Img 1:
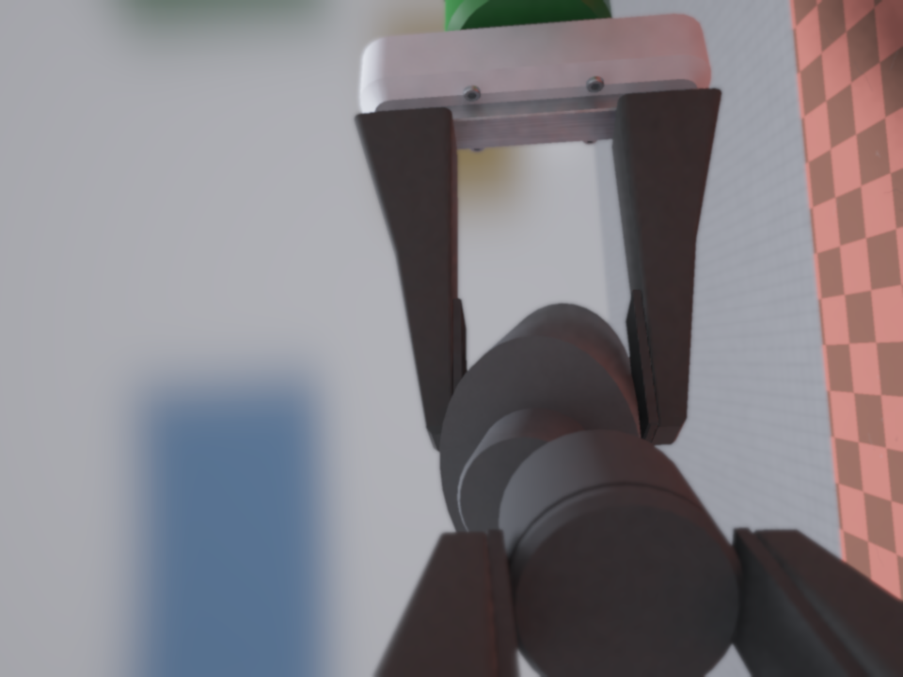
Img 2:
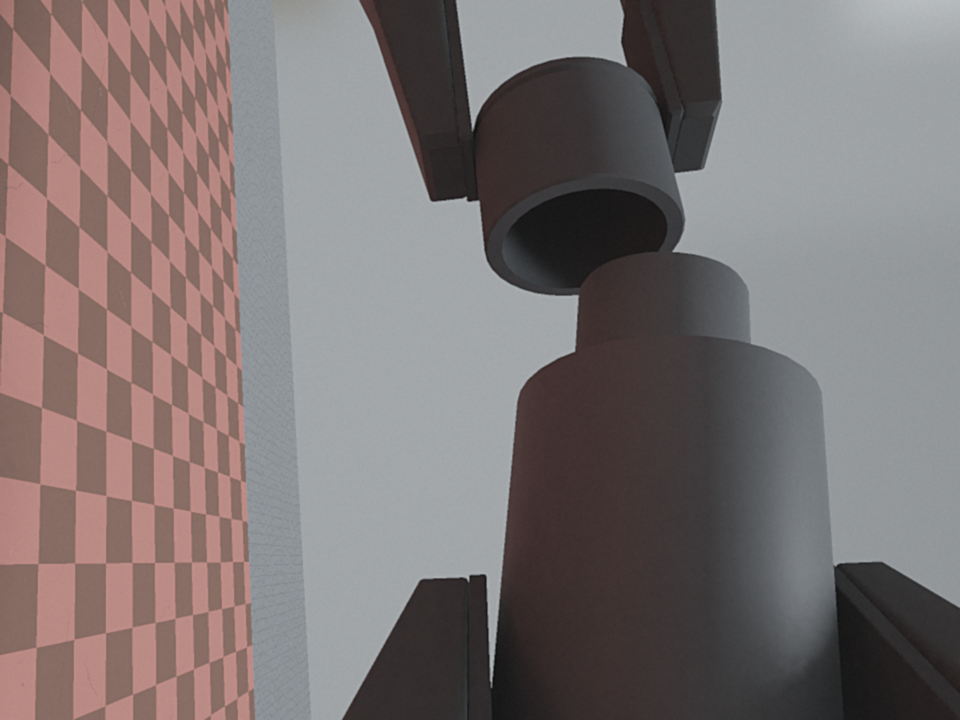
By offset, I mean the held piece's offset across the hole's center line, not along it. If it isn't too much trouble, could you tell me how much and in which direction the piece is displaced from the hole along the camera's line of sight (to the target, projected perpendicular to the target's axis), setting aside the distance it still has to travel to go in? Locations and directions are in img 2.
3 mm away from the camera
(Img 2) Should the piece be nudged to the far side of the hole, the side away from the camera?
No
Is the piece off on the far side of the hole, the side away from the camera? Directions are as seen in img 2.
Yes
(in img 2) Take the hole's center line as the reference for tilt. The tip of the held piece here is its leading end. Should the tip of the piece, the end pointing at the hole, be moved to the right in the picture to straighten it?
No
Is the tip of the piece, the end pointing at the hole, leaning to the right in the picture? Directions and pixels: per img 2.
Yes
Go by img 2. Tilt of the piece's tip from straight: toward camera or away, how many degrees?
Toward, 2°
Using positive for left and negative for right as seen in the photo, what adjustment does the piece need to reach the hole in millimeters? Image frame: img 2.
+10 mm
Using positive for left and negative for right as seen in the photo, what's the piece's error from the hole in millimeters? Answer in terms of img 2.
-10 mm
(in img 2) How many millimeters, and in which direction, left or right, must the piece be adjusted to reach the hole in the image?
10 mm, left
